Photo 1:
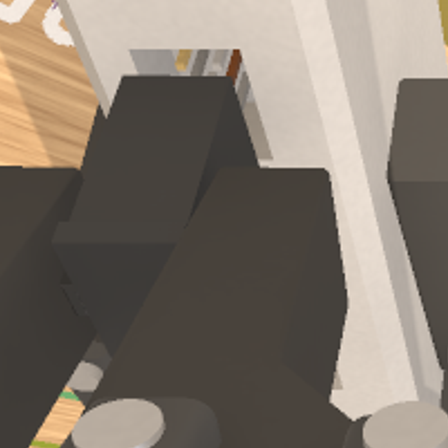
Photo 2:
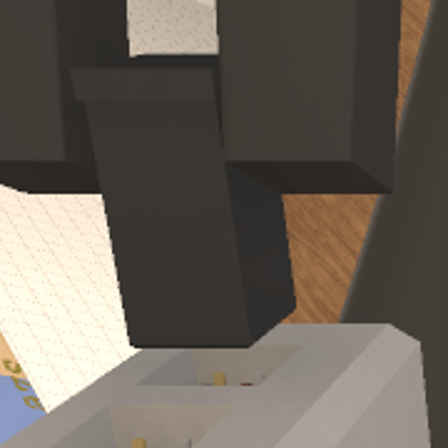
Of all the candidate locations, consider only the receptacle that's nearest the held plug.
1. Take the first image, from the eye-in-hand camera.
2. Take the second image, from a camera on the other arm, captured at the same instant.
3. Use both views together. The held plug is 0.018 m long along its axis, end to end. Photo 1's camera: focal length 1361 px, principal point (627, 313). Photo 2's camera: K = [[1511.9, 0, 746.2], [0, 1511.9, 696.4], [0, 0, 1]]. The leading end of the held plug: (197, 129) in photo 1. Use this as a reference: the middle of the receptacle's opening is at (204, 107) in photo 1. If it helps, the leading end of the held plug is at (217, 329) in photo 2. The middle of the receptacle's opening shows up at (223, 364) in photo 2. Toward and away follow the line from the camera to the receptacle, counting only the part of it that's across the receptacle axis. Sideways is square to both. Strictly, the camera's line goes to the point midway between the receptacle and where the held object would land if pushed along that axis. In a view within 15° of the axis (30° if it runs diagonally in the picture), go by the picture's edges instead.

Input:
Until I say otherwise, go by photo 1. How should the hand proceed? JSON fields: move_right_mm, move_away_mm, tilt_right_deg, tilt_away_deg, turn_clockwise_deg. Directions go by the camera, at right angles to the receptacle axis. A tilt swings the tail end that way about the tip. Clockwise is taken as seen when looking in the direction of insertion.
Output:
{"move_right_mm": 0.0, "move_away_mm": 0.0, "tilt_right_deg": 0, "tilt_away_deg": 0, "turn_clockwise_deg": 0}
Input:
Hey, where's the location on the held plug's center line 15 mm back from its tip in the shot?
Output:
(154, 270)
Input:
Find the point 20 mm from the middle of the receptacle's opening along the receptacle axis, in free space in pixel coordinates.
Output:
(146, 296)
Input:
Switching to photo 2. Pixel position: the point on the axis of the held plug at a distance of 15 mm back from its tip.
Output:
(183, 110)
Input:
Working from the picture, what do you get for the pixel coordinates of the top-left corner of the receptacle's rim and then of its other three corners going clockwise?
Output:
(133, 386), (190, 344), (304, 344), (258, 386)
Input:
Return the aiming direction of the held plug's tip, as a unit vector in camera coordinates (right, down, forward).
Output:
[0.00, 0.89, 0.45]
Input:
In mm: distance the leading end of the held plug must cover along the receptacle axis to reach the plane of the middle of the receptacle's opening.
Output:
2.6 mm
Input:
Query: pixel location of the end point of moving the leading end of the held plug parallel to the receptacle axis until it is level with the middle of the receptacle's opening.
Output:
(223, 364)
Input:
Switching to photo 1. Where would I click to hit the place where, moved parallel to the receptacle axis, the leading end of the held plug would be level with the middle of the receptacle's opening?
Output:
(204, 107)
